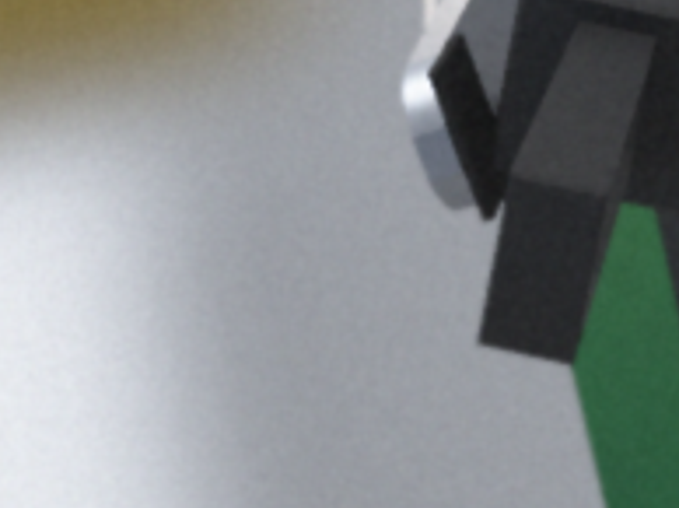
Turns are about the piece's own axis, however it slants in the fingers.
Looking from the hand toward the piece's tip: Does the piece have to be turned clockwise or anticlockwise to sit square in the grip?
Clockwise
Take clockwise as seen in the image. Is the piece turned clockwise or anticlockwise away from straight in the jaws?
Clockwise
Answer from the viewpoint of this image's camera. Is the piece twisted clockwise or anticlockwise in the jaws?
Clockwise
